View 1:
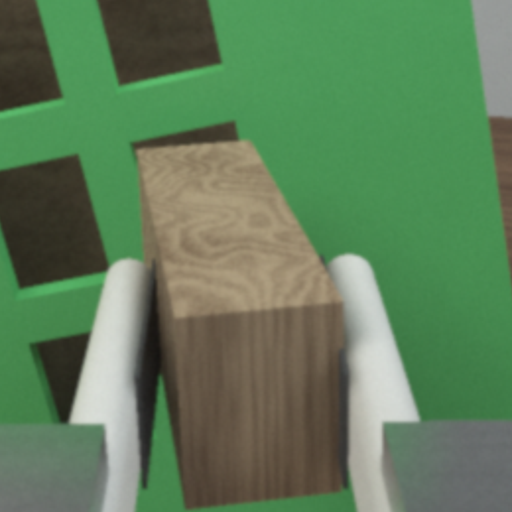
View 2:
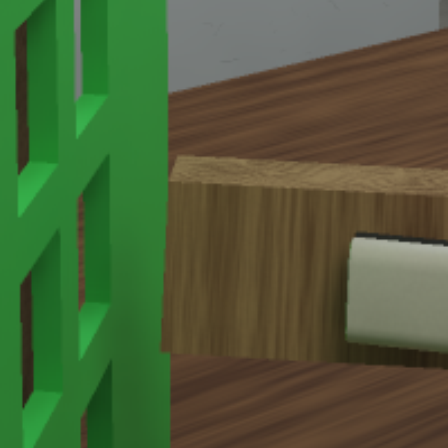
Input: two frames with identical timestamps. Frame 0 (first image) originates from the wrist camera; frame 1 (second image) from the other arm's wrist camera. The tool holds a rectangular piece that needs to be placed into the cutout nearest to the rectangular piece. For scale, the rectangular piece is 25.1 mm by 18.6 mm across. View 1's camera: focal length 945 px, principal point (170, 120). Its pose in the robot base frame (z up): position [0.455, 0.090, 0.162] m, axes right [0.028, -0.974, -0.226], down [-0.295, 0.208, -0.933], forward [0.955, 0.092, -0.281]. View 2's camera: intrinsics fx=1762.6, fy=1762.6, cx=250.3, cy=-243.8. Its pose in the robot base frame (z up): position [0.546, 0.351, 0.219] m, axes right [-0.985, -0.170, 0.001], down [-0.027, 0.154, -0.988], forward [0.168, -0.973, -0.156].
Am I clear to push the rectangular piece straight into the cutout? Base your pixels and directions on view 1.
Not yet. Tilt the rectangular piece's back end 7.8 deg left, pivoting on its tip. Roll it 10.3 deg counterclockwise, as seen from its back end. Move the rectangular piece 1.4 mm away from the camera. Then guide it straight in.

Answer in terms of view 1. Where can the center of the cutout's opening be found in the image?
(197, 197)

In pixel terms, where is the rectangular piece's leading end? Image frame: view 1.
(196, 215)

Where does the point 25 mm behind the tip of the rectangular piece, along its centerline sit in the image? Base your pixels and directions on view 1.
(220, 286)

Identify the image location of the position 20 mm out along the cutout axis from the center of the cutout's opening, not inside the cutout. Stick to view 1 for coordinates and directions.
(197, 244)

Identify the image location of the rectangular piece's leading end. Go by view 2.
(169, 250)

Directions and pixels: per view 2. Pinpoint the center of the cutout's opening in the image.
(94, 253)

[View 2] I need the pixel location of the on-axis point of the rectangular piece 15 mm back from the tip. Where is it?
(267, 255)

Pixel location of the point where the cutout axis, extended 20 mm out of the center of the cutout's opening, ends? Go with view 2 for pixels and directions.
(222, 263)

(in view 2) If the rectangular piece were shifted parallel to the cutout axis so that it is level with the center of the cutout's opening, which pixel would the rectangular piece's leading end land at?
(94, 244)

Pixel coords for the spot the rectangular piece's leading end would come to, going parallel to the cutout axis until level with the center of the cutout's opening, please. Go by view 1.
(196, 190)
